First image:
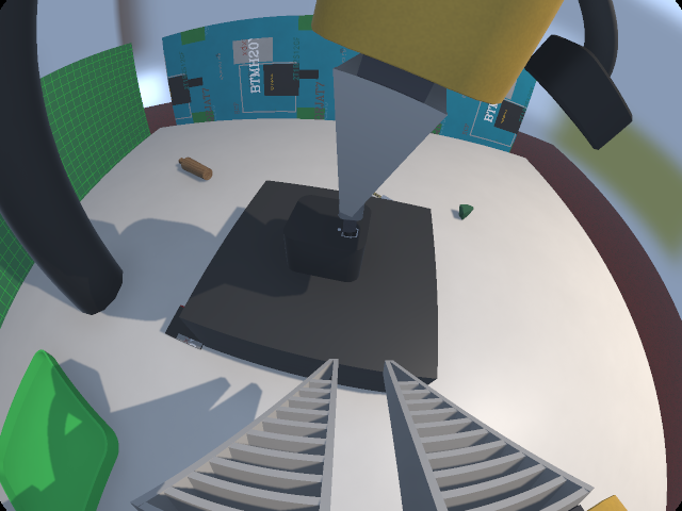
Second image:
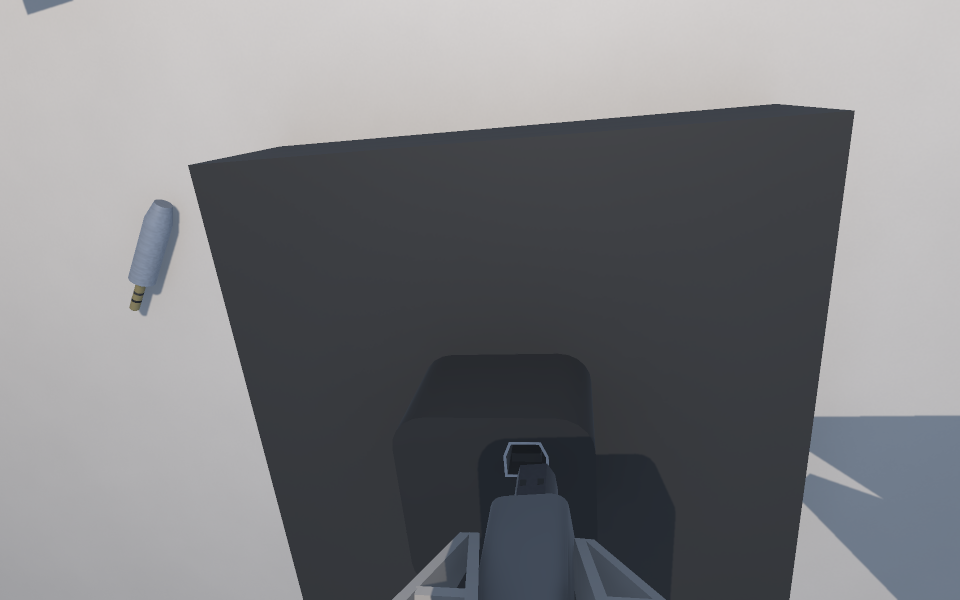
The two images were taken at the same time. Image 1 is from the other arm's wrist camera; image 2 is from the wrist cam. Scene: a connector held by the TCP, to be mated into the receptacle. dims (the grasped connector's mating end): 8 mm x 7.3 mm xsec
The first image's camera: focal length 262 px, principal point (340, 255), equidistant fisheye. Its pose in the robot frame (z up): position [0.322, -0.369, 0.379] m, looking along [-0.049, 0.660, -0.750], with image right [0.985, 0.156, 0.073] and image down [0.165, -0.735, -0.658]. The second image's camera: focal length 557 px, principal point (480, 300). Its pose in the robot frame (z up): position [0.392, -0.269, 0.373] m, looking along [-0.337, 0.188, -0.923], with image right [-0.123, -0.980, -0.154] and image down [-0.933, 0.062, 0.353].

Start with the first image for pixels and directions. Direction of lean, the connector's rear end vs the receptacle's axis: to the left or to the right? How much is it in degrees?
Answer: Left, 1°

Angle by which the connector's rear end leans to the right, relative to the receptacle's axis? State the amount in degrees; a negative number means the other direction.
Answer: -1

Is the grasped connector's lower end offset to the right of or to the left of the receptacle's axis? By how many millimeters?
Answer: Left, 1 mm

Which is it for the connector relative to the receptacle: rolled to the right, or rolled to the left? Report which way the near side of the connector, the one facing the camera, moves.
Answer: Right

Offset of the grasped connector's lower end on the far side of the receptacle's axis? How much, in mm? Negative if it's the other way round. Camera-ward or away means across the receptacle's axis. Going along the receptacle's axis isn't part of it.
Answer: -3

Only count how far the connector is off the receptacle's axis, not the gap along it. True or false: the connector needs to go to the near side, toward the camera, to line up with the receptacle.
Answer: False
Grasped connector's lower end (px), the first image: (349, 228)
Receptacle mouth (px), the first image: (350, 231)
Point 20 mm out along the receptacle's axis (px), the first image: (353, 205)
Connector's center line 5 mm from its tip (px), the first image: (350, 221)
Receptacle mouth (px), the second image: (526, 459)
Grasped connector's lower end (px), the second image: (536, 477)
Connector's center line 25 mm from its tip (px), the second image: (527, 576)
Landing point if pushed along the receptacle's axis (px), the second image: (538, 462)
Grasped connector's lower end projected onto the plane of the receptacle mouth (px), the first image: (348, 234)
